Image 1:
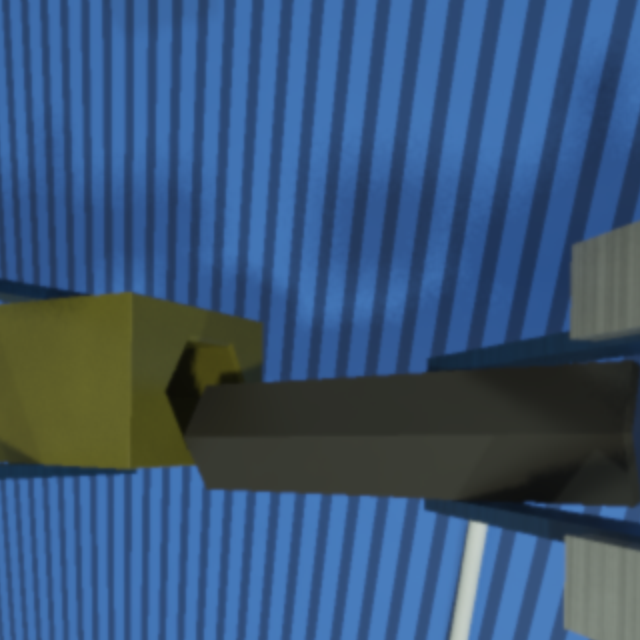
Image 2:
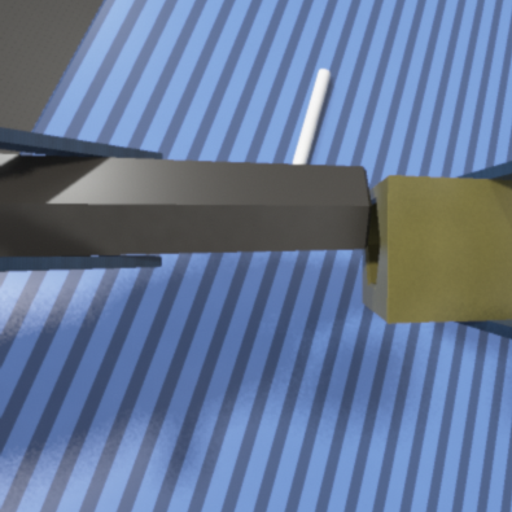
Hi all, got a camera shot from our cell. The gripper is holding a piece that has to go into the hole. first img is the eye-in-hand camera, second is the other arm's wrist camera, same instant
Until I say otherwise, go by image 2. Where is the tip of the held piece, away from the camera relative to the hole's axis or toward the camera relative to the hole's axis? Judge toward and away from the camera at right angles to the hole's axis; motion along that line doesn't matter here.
Away
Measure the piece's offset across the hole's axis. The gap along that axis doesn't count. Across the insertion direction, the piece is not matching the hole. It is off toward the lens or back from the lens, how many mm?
Back from the lens, 2.6 mm.
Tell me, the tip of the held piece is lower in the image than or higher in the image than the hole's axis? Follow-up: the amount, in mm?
Higher, 10.7 mm
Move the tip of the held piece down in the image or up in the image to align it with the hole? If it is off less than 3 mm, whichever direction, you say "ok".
Down
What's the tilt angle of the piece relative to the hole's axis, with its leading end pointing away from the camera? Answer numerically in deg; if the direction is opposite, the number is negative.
+4
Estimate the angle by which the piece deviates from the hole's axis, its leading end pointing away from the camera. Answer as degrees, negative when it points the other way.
+4
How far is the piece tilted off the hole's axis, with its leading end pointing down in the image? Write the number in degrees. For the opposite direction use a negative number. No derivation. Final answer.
-1
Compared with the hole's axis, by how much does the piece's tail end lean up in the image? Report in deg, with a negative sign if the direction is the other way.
-1
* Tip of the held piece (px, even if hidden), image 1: (223, 437)
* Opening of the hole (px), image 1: (210, 394)
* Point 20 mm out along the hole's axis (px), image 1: (275, 394)
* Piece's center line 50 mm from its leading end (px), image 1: (393, 436)
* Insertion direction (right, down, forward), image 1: [-0.89, -0.02, 0.46]
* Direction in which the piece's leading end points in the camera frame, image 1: [-0.85, 0.00, 0.52]
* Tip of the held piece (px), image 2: (362, 209)
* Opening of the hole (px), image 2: (371, 243)
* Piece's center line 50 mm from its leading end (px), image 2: (190, 208)
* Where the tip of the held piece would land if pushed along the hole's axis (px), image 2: (370, 209)
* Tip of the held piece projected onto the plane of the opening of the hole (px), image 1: (215, 437)
